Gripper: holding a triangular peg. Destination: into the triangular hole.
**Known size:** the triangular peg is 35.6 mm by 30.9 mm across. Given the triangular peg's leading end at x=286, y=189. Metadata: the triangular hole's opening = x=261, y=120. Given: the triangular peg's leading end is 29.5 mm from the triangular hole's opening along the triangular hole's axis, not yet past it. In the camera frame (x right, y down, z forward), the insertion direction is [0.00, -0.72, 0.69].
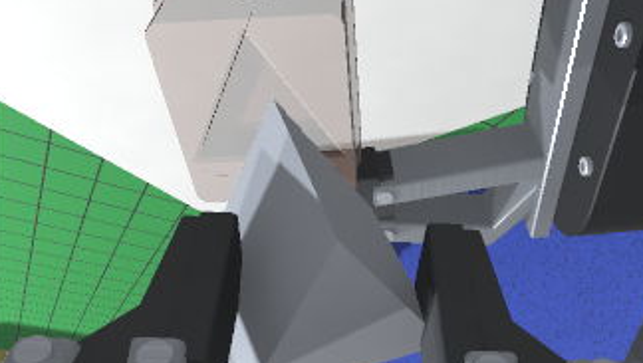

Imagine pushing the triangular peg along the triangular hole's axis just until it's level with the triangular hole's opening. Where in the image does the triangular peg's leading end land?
x=297, y=110
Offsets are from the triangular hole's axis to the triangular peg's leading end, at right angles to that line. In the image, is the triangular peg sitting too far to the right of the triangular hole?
Yes
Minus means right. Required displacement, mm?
8 mm
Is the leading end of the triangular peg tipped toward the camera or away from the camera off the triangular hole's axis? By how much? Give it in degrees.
away, 5°
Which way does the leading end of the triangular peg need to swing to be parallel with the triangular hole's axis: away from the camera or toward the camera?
toward
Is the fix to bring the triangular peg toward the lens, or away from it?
Away from the lens, 5 mm.
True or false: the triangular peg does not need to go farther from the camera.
False
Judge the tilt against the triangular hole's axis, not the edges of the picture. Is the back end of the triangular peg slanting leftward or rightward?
It slants rightward.
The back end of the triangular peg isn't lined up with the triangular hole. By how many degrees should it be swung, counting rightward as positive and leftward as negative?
-18°
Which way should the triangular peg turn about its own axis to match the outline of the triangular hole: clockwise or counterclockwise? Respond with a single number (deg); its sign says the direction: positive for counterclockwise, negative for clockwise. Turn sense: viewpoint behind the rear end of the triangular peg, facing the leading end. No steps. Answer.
1
